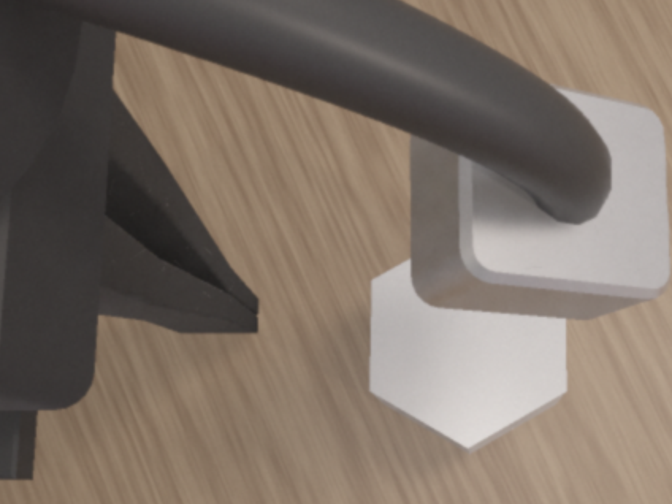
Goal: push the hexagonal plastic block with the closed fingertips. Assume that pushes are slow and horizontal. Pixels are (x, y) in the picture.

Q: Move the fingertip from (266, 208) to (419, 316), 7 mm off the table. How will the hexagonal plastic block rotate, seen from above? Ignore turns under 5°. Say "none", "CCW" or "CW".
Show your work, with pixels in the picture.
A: In the picture, it goes mostly right.
The center of mass is at (469, 346). Projected to the push's height, it's at (469, 352).
The push's line passes through the center of mass.
Pushing right, through the center of mass, slides it with almost no turn.
Answer: none
